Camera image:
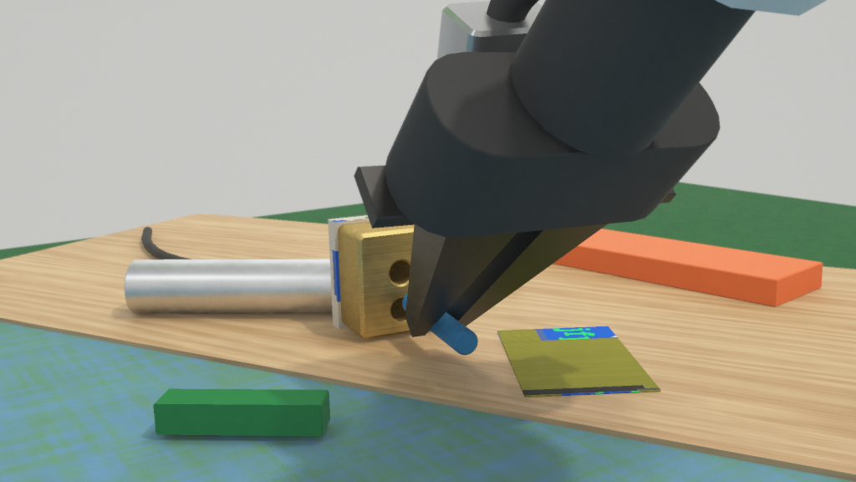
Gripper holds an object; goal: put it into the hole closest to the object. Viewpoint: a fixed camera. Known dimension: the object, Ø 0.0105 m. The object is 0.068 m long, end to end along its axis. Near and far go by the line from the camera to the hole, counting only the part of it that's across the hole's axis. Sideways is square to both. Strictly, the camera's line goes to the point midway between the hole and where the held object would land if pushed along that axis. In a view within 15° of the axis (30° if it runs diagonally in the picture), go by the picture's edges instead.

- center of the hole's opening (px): [402, 309]
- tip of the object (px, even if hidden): [412, 301]
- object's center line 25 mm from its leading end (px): [430, 315]
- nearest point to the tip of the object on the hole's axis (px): [407, 312]
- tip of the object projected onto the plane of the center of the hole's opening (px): [407, 299]
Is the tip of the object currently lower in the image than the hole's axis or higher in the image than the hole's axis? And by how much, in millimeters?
5.6 mm higher
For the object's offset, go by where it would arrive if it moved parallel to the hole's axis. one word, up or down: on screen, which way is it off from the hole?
up
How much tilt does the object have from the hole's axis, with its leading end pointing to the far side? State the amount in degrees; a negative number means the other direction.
4
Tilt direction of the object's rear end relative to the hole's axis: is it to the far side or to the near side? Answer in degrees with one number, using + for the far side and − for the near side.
-4
